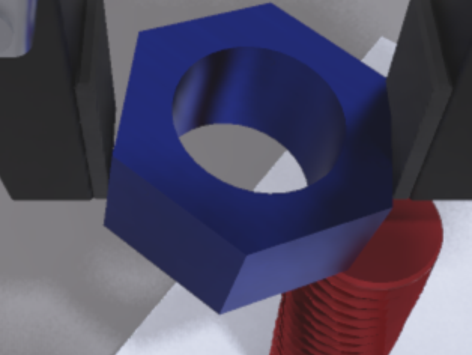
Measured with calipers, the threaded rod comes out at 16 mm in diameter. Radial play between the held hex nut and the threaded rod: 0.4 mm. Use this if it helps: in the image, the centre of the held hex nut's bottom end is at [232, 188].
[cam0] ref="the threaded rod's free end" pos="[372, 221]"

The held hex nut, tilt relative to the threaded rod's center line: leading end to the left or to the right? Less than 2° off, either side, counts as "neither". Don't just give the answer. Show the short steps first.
Leading end at [232, 188]
10 mm back along its center line: [252, 136]
If it were straight, that would be at [237, 133]
The difference has a component of 15.2 px to the right
At about 10.2 px/mm, that's 15.2 / 10.2 = 1.5 mm
Its tail end leans asin(1.5 / 10) = 9° that way, so its leading end points to the left
=> left

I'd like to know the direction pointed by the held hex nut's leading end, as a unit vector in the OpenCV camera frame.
[-0.15, 0.55, 0.83]

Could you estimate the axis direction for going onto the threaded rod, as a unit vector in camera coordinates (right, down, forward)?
[0.00, 0.58, 0.82]

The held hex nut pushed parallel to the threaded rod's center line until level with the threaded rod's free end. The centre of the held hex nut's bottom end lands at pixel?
[232, 198]
